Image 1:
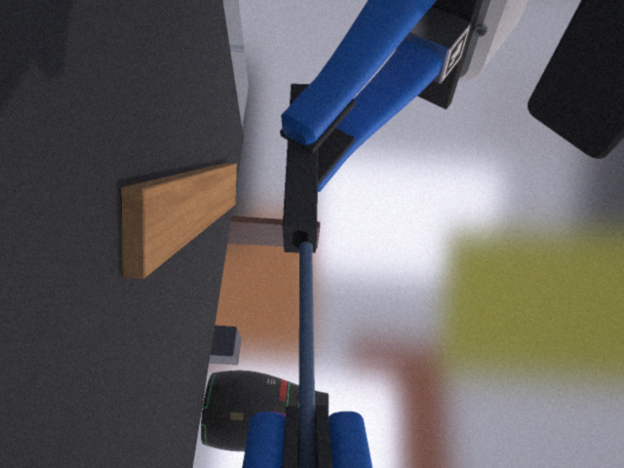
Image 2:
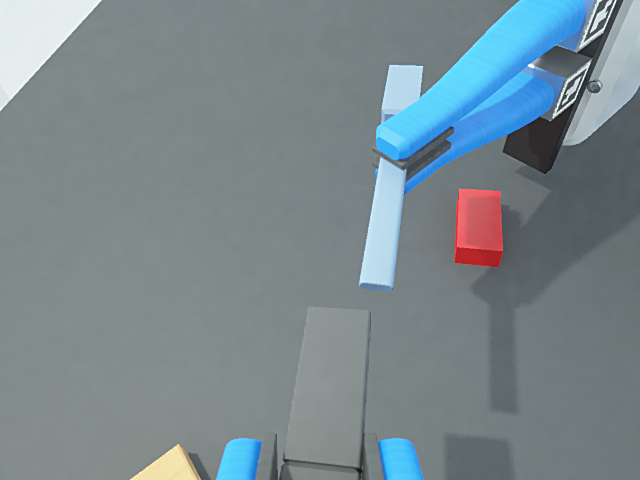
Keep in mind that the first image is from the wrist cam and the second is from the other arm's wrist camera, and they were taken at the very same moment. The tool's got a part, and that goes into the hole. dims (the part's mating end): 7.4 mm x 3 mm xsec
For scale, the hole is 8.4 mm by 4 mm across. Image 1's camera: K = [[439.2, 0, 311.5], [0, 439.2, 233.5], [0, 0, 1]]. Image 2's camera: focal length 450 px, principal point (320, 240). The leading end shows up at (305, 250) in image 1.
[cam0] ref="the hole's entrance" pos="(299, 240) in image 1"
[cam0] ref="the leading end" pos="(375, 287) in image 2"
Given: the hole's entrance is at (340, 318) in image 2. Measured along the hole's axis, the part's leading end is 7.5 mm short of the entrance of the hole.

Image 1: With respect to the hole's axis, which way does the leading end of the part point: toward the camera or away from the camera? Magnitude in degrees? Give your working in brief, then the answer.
If it were straight, the part would be seen about 59° from end-on
It's seen about 55° from end-on
Its tail end leans 59 - 55 = 4° toward the camera, so its leading end points away from the camera
Final answer: away, 4°

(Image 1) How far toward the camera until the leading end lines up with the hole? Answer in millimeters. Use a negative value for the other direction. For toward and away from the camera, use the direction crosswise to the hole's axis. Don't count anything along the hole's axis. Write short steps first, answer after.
Image 1: leading end at (305, 250), hole at (299, 240)
Image 2: leading end at (375, 287), hole at (340, 318)
Let g be the gap along the axis, d the offset away from image 1's camera, and s the offset to the right in image 1
s ≈ 1.6 mm
In image 1 it looks 2.5 mm out along the axis: 0.85 g + 0.53 d = 2.5
In image 2 it looks 7.0 mm across the axis (right is positive): -0.99 d - 0.13 s = 7.0
Solving: g = 7.5 mm, d = -7.3 mm
Final answer: -7.3

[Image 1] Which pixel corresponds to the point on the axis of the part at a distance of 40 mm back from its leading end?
(307, 433)

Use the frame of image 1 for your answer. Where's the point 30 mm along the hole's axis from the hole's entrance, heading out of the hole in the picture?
(296, 355)

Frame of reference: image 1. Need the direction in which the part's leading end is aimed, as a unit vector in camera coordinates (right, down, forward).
[-0.01, -0.80, 0.60]

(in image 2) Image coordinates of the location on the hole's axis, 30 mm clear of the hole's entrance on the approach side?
(351, 216)

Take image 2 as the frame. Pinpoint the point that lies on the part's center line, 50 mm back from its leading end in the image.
(396, 140)

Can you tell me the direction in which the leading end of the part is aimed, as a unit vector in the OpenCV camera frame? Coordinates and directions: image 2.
[-0.19, 0.78, -0.60]

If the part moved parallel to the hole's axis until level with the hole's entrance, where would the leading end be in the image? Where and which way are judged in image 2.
(373, 317)

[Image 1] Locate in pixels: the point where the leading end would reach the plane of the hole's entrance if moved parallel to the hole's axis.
(306, 224)
